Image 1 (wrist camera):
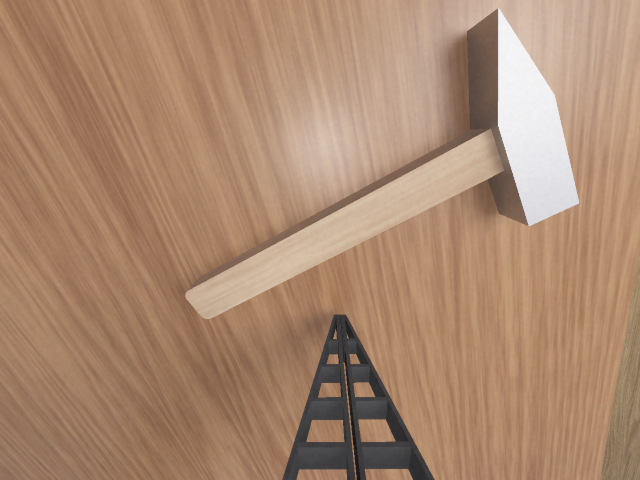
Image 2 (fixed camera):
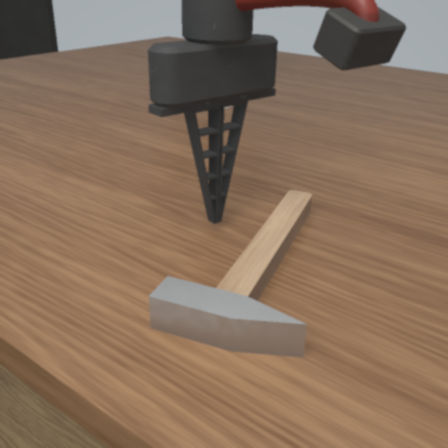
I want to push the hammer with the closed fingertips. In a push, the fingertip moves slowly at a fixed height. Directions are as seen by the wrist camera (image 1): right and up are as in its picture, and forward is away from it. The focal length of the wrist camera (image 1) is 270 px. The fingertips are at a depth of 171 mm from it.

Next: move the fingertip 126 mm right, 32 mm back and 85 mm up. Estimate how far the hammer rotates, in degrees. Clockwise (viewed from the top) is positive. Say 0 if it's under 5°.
-40

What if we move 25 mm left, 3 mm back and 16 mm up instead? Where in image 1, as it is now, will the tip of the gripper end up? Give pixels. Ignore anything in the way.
(300, 294)

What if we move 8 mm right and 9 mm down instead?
(352, 334)
